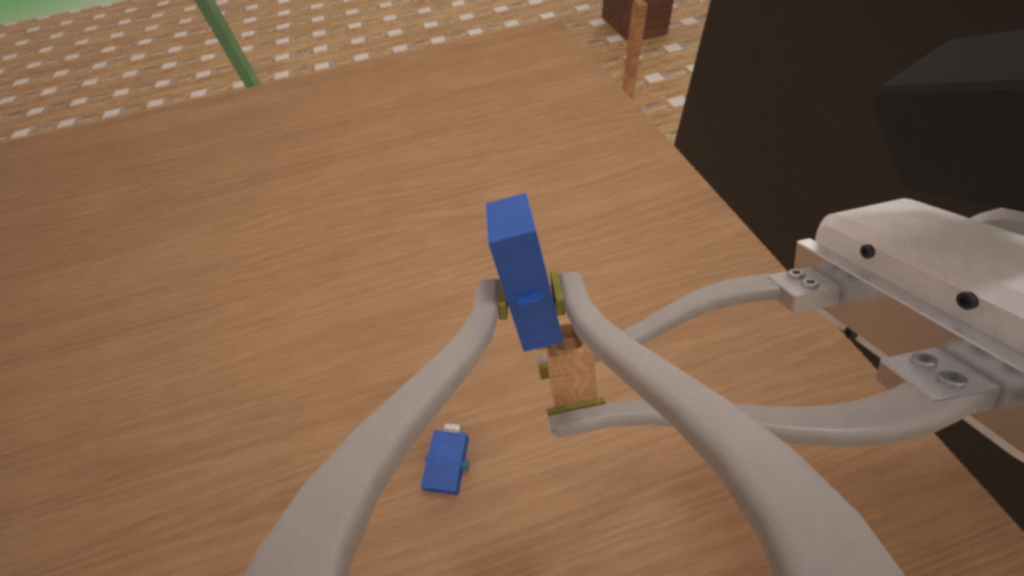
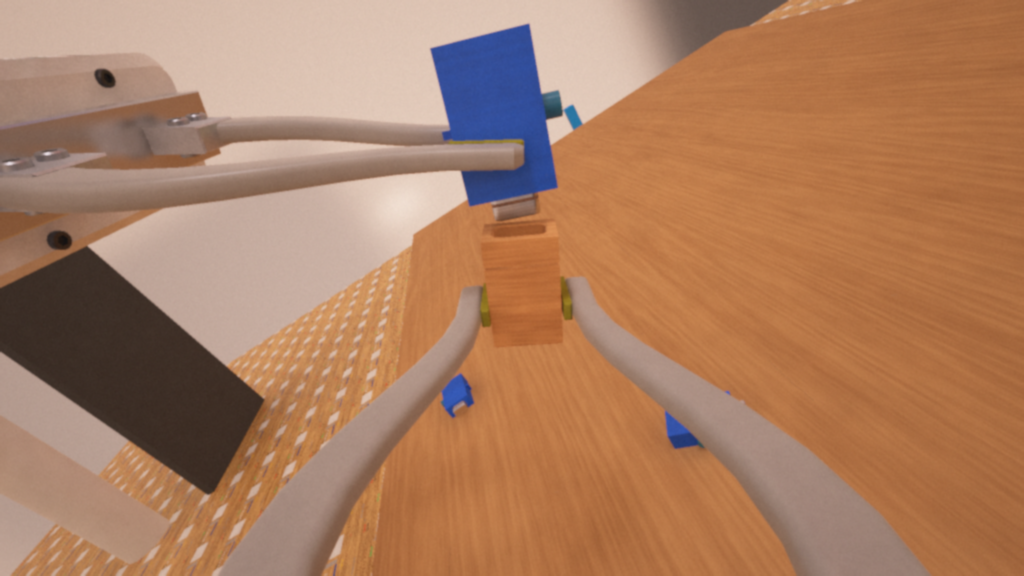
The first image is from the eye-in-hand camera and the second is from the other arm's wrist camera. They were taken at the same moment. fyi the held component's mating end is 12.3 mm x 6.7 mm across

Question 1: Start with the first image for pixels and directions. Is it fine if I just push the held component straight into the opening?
Not yet. Tilt the held component's back end 6° right and 7° to the far side, pivoting on its tip. Shift the held component 7.2 mm right and 0.6 mm to the far side. Then slide it straight in.
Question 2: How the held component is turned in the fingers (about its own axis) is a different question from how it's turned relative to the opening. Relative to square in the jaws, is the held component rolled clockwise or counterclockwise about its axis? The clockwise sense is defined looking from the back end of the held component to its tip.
Counterclockwise
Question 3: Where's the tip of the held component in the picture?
[542, 335]
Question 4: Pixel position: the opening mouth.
[566, 336]
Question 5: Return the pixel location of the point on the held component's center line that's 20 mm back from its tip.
[528, 284]
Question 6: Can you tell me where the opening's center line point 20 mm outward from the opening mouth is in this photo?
[560, 278]
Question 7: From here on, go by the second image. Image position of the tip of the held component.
[518, 215]
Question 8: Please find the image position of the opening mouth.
[519, 229]
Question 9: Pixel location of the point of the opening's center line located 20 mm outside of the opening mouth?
[511, 148]
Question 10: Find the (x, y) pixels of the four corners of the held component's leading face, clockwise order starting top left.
[497, 217], [539, 208], [540, 213], [496, 222]
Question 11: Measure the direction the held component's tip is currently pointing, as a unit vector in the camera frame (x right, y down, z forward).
[0.21, 0.91, 0.35]
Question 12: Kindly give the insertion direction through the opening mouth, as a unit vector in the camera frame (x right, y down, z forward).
[0.09, 0.88, 0.46]
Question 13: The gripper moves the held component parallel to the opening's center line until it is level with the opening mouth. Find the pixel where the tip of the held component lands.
[518, 220]
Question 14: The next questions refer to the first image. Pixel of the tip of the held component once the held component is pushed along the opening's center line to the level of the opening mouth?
[543, 339]
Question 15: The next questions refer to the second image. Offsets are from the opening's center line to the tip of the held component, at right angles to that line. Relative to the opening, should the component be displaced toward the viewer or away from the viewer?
Toward the viewer
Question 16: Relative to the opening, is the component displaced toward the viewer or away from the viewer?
Away from the viewer
